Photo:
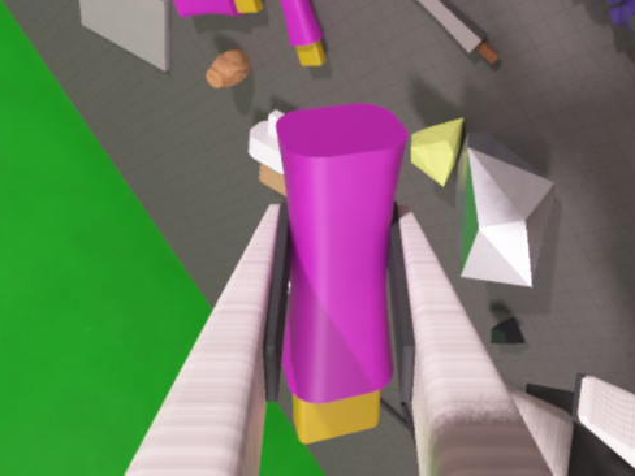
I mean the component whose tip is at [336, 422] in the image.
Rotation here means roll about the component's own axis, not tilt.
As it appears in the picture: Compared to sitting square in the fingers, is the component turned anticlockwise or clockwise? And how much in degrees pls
16° anticlockwise
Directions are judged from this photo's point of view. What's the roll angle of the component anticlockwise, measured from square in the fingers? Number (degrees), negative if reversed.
16
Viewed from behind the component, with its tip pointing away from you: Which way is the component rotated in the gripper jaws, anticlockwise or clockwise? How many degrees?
16° anticlockwise
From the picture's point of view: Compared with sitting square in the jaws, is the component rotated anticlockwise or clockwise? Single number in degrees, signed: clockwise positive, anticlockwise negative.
-16
